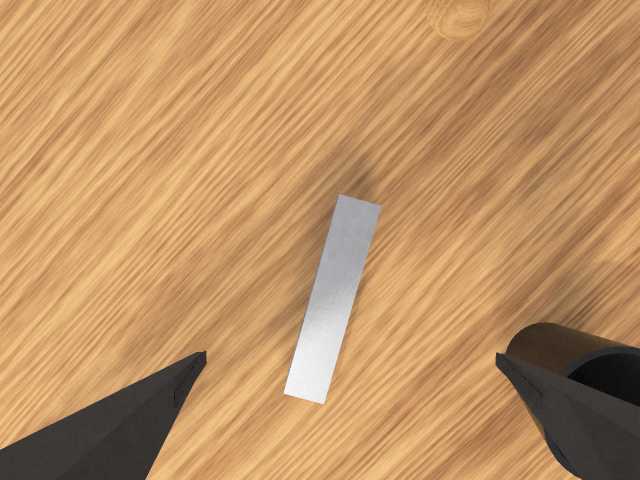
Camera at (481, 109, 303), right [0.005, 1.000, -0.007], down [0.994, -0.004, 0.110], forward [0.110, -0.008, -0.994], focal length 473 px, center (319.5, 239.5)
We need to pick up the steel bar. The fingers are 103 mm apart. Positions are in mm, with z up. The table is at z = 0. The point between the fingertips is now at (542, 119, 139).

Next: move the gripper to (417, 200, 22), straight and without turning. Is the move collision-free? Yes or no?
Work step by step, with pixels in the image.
Path of the gripper's tip: (350, 357) to (481, 73)
Height above the table: 139 mm to 22 mm
Nothing is in the way.
Answer: Yes

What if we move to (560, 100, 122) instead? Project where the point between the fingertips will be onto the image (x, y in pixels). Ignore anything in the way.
(301, 385)

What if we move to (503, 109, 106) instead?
(321, 240)
